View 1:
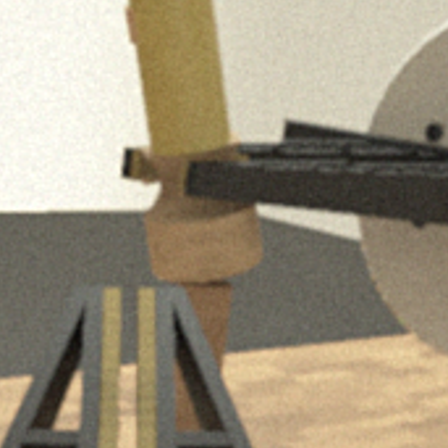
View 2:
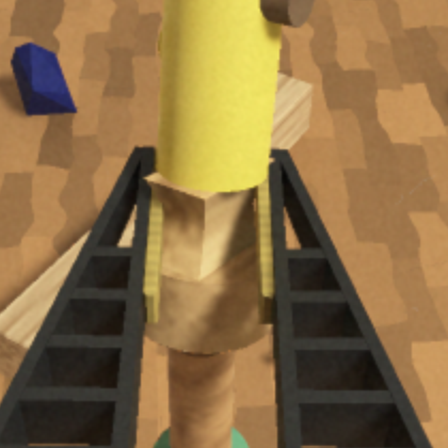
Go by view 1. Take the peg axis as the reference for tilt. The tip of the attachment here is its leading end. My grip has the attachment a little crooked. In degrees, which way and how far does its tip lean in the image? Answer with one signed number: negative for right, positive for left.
-14°

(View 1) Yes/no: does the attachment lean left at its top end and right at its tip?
yes

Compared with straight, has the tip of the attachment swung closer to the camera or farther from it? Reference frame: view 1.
farther
